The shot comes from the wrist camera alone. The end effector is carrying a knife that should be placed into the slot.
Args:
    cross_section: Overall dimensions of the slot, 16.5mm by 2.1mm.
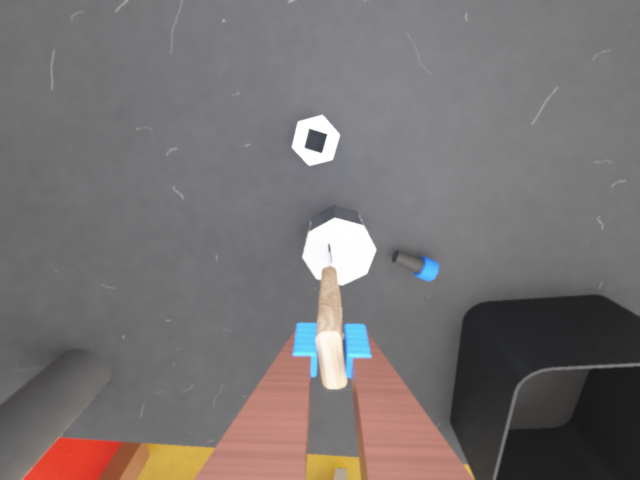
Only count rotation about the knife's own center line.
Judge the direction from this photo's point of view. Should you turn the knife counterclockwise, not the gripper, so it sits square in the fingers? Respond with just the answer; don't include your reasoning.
no
